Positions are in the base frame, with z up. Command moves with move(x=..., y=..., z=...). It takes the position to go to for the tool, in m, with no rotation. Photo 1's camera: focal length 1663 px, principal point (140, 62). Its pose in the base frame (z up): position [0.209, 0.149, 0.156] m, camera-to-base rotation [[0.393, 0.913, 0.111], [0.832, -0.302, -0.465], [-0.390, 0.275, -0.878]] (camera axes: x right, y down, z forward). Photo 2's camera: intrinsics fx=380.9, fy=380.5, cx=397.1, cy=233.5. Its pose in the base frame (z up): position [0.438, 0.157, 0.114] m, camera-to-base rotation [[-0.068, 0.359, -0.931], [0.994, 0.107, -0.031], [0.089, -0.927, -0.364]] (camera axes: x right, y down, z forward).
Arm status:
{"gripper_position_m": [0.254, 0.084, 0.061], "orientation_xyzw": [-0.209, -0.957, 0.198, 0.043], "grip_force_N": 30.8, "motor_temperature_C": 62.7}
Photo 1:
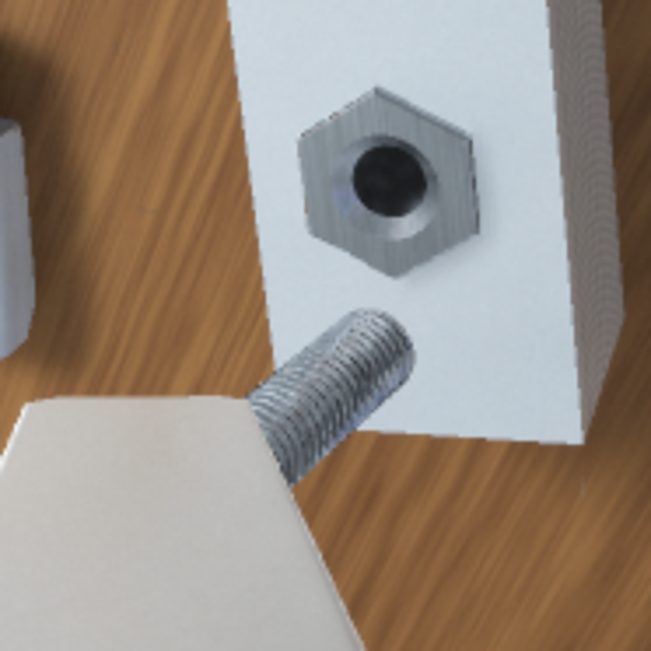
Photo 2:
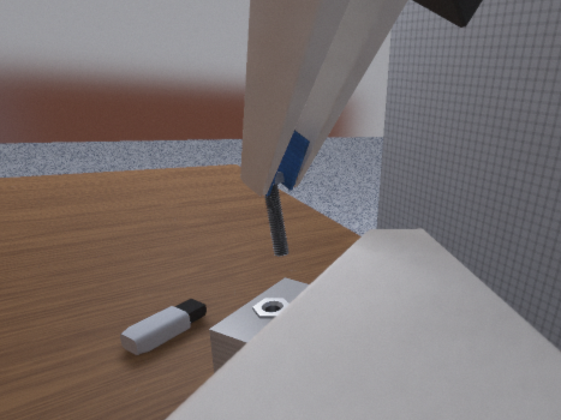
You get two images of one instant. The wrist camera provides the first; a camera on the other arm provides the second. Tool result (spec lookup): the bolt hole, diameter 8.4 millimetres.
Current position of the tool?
[0.254, 0.084, 0.061]
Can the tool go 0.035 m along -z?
move(x=0.254, y=0.084, z=0.026)
